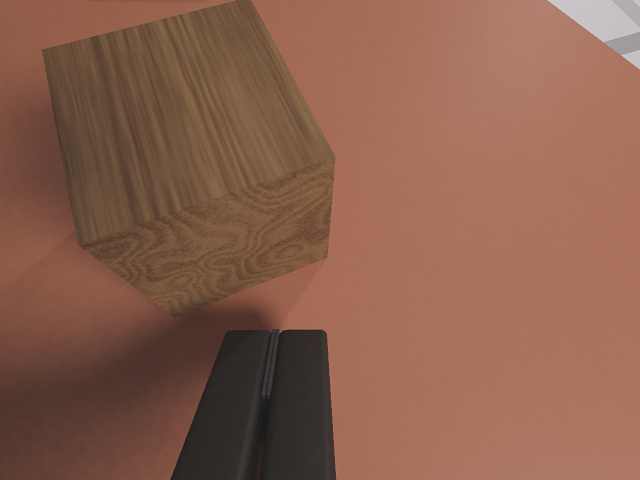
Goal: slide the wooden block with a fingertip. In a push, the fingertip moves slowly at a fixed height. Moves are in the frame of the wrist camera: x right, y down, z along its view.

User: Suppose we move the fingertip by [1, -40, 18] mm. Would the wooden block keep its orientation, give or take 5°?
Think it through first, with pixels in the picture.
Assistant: The push goes from [277, 354] to [287, 213].
In the picture, it goes mostly up.
The center of mass is at [208, 171]. Projected to the push's height, it's at [217, 190].
The push's line passes right of the center of mass.
Pushing up, right of the center of mass, turns it counterclockwise.
Answer: No

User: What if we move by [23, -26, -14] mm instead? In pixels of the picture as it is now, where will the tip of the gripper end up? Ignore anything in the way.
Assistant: [368, 261]
